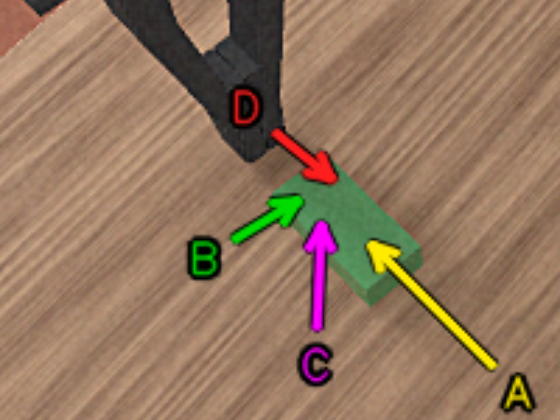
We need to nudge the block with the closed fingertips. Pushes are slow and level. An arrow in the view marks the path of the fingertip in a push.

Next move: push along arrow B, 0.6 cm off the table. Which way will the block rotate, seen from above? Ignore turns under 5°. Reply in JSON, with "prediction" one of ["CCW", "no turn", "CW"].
{"prediction": "CW"}
